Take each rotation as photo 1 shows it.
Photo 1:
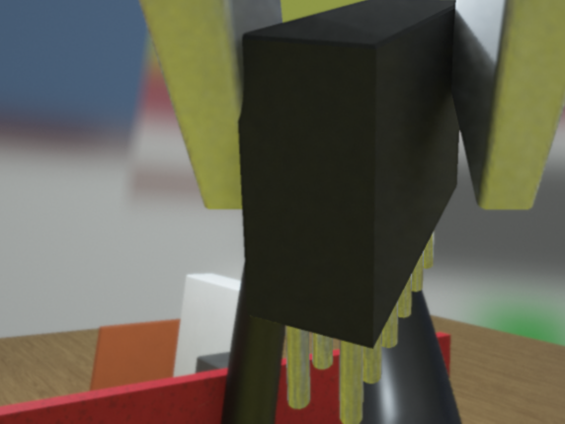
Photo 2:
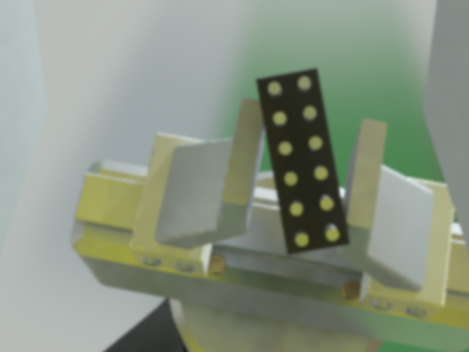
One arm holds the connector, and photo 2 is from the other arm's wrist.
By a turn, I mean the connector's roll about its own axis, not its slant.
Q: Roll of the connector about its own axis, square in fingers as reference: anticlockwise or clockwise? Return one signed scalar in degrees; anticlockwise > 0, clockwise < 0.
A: -20.3
